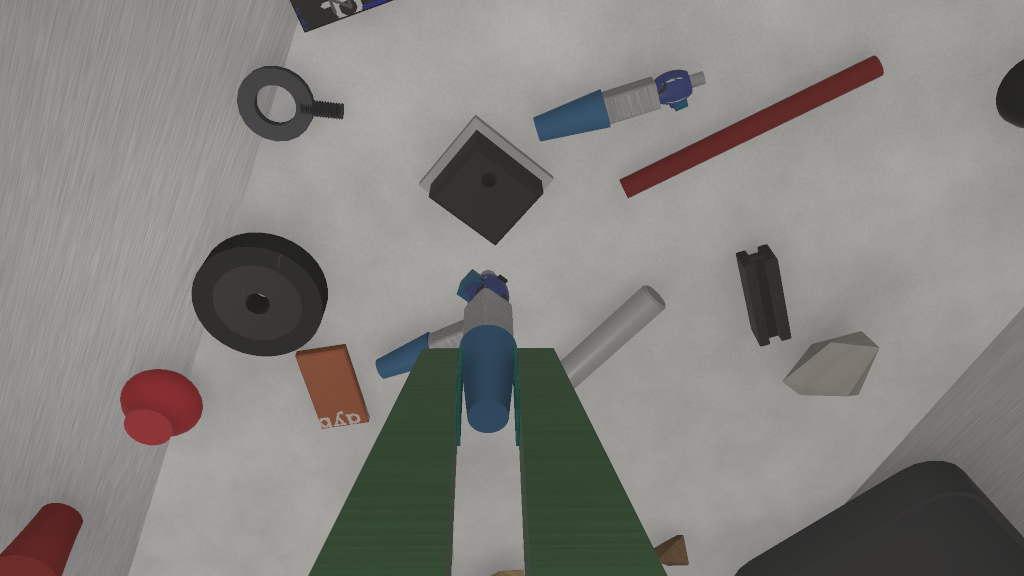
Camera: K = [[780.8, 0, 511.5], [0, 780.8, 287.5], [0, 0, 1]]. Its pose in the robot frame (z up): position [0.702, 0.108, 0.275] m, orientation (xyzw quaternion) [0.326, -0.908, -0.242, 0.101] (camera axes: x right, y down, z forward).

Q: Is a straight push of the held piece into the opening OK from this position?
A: Yes. It's lined up and straight, so guide it straight in.

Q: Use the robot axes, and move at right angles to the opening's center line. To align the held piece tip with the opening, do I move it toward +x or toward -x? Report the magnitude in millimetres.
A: -x, 0.2 mm

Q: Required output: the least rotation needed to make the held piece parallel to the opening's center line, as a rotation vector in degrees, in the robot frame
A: [0, 0, 0]

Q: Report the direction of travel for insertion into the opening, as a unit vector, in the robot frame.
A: [0.00, 0.00, -1.00]

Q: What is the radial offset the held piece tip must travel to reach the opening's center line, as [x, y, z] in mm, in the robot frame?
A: [-0.2, -0.2, 0.0]
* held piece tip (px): [488, 276]
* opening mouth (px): [488, 180]
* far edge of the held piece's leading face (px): [488, 283]
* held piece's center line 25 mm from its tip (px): [488, 325]
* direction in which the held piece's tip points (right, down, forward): [-0.03, -0.50, 0.87]
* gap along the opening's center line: 69.2 mm
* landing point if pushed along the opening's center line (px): [488, 180]
